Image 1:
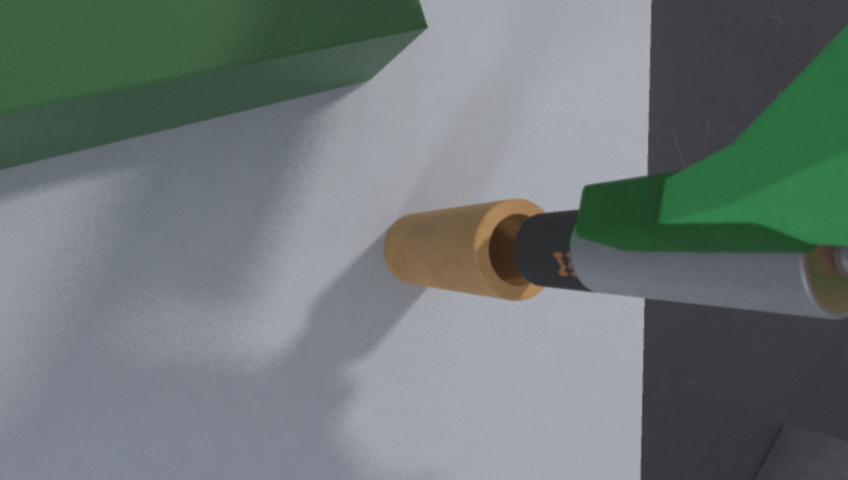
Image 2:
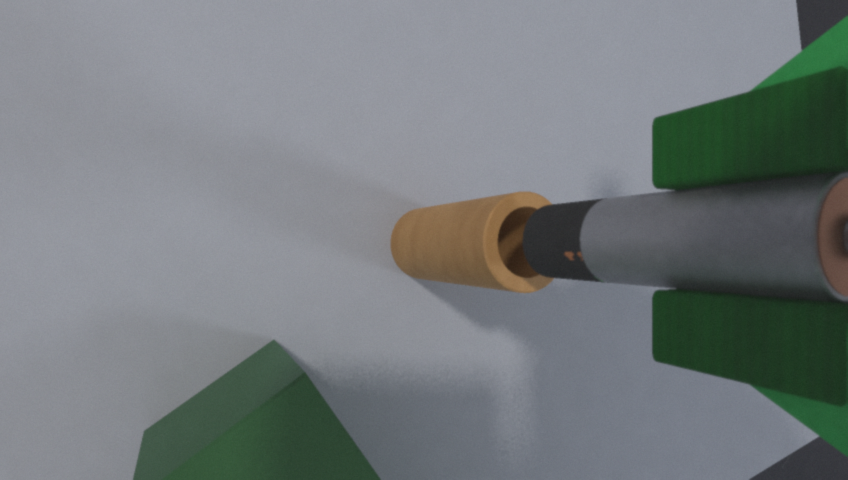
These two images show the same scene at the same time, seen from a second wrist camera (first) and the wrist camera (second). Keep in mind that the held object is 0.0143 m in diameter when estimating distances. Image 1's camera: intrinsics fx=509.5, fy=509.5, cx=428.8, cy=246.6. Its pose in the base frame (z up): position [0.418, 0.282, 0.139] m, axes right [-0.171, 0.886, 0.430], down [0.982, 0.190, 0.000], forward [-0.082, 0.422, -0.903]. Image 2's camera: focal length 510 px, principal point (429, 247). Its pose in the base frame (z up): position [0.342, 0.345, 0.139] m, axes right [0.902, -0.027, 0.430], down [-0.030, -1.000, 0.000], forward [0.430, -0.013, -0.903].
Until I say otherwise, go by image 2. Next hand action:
It's lined up and straight, so guide it straight in.
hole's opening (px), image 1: (519, 249)
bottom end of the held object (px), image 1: (543, 249)
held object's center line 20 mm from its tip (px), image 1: (623, 250)
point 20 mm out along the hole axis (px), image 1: (587, 250)
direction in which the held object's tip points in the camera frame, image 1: [-0.43, 0.00, 0.90]
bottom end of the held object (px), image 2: (551, 241)
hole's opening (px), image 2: (527, 242)
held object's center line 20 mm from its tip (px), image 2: (632, 240)
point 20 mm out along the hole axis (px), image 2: (597, 241)
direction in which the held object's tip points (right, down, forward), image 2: [-0.43, 0.00, 0.90]
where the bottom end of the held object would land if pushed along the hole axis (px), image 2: (527, 241)
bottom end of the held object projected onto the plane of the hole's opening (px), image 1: (519, 249)

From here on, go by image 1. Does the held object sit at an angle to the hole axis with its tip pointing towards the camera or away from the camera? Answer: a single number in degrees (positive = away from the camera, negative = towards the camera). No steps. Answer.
0
